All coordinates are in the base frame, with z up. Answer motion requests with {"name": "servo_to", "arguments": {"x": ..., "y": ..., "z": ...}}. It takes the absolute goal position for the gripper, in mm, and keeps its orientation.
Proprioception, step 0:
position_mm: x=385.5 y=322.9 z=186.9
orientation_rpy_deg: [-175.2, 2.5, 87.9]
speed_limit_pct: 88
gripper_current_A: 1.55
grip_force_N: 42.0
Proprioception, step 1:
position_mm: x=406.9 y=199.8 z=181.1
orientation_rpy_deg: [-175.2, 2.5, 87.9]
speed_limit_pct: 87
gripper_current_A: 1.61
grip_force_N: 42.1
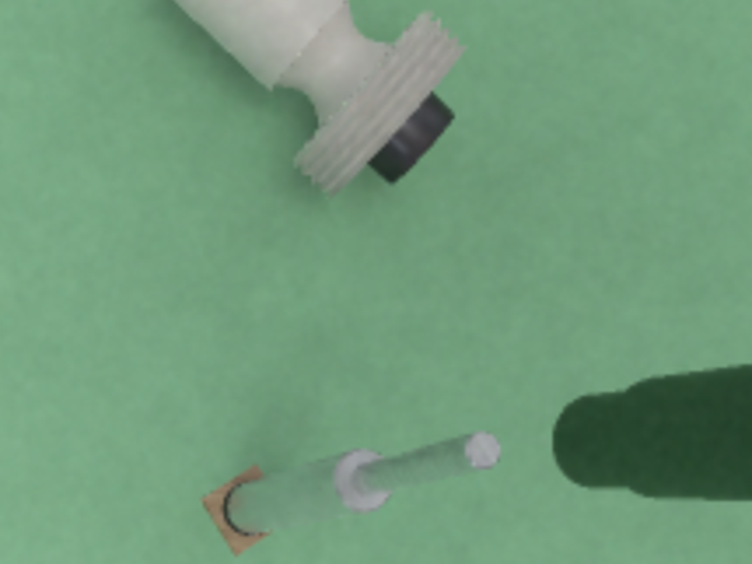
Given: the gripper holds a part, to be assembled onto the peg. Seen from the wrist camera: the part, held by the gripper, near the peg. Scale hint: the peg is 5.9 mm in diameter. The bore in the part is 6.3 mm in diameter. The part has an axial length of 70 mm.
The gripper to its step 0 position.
{"name": "servo_to", "arguments": {"x": 385.5, "y": 322.9, "z": 186.9}}
